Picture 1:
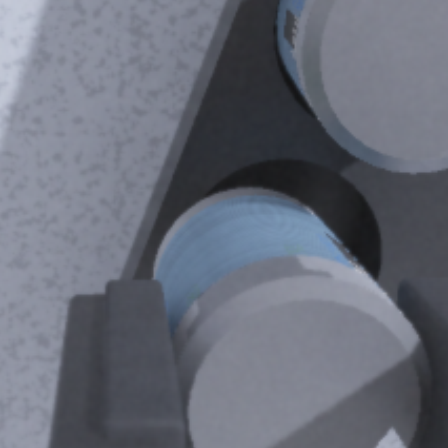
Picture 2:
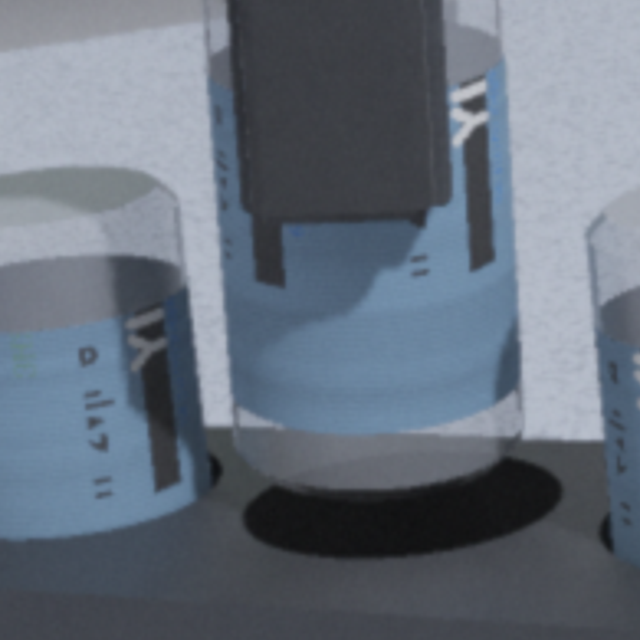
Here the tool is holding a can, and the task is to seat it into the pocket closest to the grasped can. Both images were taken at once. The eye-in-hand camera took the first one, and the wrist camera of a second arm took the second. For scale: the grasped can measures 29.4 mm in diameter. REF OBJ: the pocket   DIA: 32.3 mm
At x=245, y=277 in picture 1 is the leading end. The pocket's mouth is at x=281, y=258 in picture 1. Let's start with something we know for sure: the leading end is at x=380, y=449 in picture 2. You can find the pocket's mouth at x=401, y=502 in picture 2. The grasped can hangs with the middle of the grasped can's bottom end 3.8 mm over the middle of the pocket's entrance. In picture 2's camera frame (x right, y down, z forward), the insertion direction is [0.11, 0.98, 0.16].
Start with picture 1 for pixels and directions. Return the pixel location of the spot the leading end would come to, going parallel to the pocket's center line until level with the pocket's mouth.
x=244, y=269
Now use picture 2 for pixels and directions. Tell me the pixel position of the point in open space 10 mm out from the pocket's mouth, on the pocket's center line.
x=391, y=406
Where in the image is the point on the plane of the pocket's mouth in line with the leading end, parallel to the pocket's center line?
x=384, y=484
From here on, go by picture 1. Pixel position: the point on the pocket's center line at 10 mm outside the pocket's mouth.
x=286, y=278
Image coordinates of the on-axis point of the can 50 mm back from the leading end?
x=301, y=404
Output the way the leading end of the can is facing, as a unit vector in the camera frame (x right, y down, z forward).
[-0.05, -0.33, 0.94]
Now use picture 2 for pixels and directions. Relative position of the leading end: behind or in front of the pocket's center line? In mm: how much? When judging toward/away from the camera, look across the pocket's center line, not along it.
Behind, 6.1 mm
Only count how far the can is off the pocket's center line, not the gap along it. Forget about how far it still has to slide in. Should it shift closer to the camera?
Yes
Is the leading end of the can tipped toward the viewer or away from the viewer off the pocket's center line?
Away
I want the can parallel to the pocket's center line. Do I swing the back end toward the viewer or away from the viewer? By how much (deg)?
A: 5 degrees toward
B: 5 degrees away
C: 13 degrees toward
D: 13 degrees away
B
